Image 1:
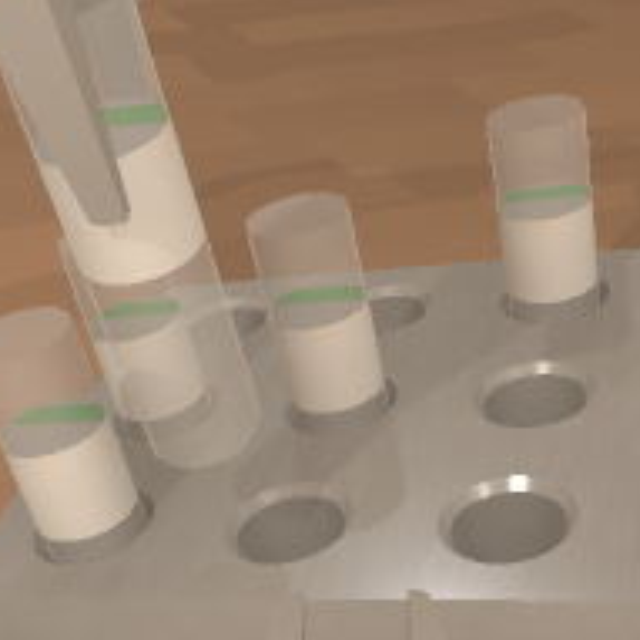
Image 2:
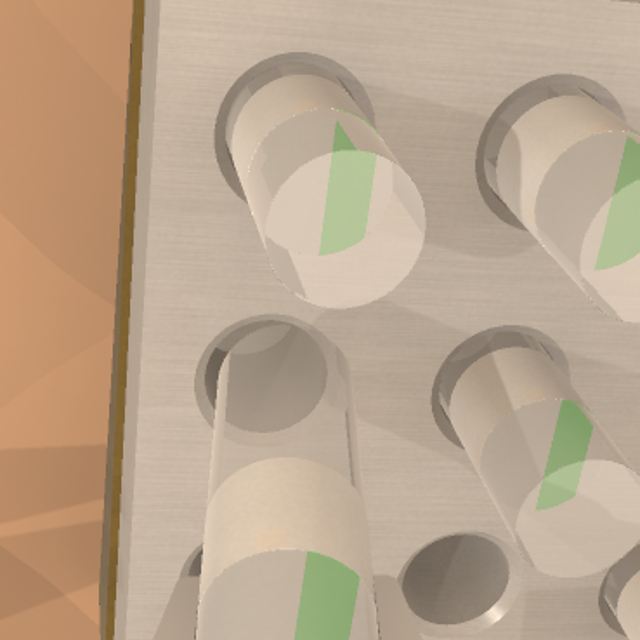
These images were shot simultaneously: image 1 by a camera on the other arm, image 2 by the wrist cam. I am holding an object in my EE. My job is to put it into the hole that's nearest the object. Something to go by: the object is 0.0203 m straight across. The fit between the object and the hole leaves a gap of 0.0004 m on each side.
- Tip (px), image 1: (208, 433)
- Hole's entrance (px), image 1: (288, 521)
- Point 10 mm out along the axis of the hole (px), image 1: (276, 478)
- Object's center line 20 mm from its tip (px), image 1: (175, 342)
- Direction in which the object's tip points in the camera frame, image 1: [0.19, 0.69, 0.70]
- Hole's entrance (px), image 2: (267, 382)
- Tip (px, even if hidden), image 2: (285, 383)
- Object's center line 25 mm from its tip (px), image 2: (286, 470)
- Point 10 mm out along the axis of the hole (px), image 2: (275, 409)
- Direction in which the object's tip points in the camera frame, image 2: [0.00, -0.55, 0.83]
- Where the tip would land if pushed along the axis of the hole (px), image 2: (267, 327)
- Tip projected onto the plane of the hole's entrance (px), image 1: (237, 525)
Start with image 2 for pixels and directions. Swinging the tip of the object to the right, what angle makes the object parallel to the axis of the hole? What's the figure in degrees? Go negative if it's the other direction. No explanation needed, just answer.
-8
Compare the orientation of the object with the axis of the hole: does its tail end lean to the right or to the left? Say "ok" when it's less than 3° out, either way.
Left
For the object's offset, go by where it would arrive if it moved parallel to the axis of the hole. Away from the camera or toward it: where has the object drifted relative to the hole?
Toward it
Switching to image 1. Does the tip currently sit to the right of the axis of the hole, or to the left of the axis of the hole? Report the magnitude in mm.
Left, 9.4 mm
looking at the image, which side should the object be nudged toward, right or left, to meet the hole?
right
